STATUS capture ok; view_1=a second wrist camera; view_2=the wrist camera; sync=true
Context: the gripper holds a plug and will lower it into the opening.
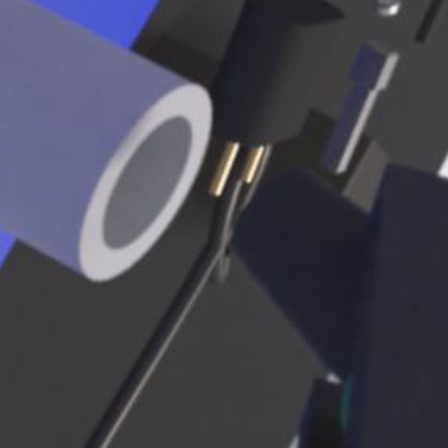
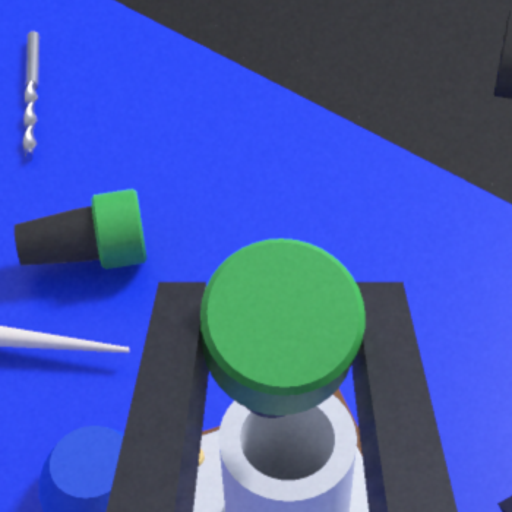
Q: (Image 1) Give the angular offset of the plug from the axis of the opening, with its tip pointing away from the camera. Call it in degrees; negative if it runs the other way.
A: 13

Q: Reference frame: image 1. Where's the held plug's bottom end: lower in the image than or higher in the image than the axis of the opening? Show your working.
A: Tip at (274, 214), opening at (148, 182)
Gap along the axis ≈ 15.6 mm
Pushed straight in, it lands at (163, 155)
Its miss has a component of 30.9 px toward the top of the picture
Scale that way ≈ 8.45 px/mm
Offset = 30.9 / 8.45 = 3.7 mm
=> Higher

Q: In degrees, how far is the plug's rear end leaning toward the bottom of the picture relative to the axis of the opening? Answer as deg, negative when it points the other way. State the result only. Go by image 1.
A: 14
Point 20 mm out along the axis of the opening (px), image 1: (291, 258)
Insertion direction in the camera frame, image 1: [-0.88, -0.43, 0.20]
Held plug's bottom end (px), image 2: (271, 381)
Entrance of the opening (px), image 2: (287, 437)
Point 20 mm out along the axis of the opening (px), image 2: (287, 378)
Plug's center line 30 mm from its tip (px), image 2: (279, 331)
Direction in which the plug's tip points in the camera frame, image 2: [0.00, 0.38, 0.92]
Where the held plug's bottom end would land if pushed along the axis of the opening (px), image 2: (271, 427)

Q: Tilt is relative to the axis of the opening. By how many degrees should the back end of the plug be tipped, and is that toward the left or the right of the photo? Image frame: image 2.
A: 3°, toward the left.

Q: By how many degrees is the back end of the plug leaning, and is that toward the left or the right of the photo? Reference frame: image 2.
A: 3°, toward the right.
